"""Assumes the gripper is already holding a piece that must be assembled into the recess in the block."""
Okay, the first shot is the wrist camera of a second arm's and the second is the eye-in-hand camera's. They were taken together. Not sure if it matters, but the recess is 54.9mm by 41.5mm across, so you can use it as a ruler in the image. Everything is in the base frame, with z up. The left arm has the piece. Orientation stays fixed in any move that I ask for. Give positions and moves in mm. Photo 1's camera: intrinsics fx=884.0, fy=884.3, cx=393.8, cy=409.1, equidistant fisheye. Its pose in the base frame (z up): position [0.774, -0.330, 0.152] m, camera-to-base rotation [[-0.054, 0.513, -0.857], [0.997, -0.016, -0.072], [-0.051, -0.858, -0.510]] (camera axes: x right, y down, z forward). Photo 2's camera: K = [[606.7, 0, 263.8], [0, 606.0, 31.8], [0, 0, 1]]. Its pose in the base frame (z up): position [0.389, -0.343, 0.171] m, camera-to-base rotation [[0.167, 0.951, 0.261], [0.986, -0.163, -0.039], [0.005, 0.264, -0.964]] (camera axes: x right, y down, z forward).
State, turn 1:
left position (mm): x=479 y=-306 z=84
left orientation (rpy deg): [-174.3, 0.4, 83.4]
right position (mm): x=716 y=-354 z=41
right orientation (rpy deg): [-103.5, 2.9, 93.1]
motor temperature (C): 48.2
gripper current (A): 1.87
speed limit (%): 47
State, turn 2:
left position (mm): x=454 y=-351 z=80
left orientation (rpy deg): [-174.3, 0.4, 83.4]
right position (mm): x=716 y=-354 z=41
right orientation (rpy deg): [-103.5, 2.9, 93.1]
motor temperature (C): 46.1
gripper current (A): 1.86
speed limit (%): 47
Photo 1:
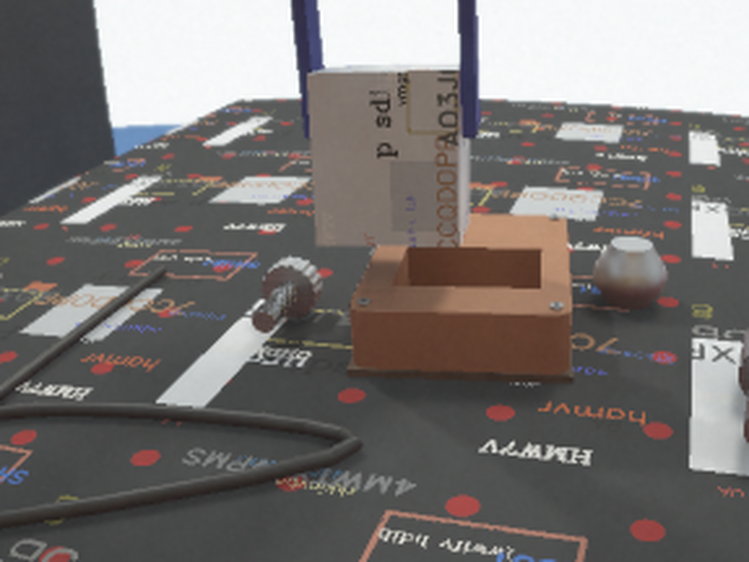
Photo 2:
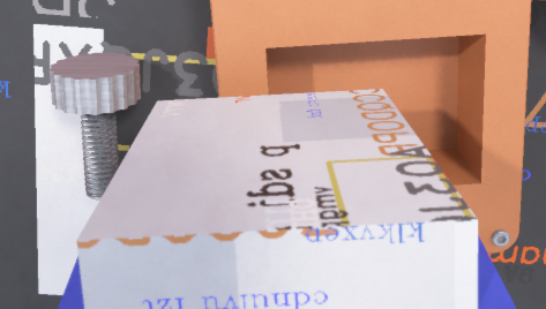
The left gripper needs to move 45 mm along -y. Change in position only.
x=0 y=-45 z=0

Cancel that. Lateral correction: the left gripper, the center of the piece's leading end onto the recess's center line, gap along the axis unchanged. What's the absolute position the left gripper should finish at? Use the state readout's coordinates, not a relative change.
x=451 y=-323 z=80

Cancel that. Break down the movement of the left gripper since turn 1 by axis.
x=-25 y=-45 z=-4
